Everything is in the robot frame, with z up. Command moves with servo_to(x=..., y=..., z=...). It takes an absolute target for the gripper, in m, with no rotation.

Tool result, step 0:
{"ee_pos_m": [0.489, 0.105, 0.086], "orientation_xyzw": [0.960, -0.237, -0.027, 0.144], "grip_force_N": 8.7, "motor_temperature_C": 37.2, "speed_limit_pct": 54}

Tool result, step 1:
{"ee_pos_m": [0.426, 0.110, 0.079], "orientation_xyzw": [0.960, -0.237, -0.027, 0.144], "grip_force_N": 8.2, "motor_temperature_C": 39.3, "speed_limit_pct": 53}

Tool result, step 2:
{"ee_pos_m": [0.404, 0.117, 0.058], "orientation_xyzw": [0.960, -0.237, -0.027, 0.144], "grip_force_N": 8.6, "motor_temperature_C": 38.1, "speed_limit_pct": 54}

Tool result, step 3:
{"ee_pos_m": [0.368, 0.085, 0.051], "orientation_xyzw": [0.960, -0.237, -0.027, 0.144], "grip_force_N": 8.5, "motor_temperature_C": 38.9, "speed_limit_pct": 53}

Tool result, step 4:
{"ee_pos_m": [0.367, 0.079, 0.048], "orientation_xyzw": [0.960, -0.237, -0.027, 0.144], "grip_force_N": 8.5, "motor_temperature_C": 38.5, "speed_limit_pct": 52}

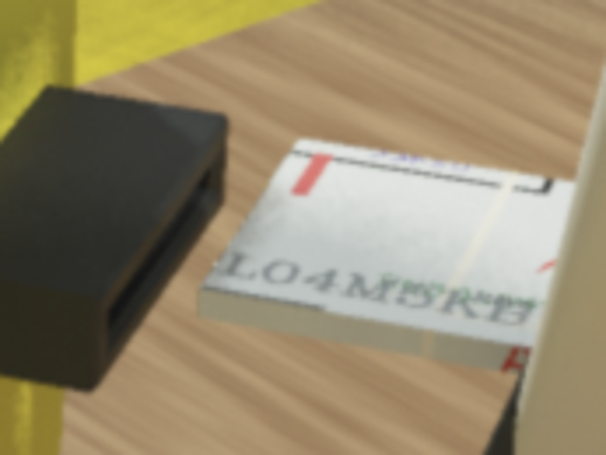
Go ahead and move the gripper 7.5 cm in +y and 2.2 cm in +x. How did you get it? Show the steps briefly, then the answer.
Now at [0.367, 0.079, 0.048]
Move by [0.022, 0.075, 0.000]
x: 0.367 + 0.022 = 0.389
y: 0.079 + 0.075 = 0.154
z: 0.048 + 0.000 = 0.048
=> servo_to(x=0.389, y=0.154, z=0.048)
